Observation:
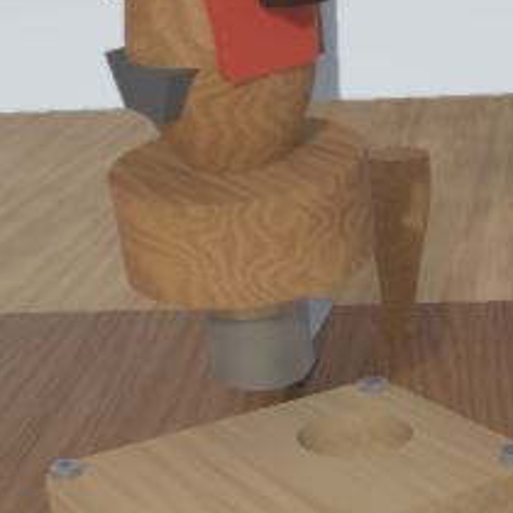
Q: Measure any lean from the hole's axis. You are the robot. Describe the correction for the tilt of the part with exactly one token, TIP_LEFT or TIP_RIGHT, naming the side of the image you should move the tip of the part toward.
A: TIP_LEFT
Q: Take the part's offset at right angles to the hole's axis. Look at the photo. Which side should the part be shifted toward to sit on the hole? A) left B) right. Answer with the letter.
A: B
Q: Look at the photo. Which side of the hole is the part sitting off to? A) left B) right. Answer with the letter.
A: A
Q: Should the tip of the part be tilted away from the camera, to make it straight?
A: No
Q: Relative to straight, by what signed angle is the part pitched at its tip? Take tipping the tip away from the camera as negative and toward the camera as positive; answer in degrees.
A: -6°
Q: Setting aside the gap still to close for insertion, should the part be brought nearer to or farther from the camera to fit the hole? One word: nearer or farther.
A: nearer
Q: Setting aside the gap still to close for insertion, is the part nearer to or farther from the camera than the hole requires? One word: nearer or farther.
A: farther
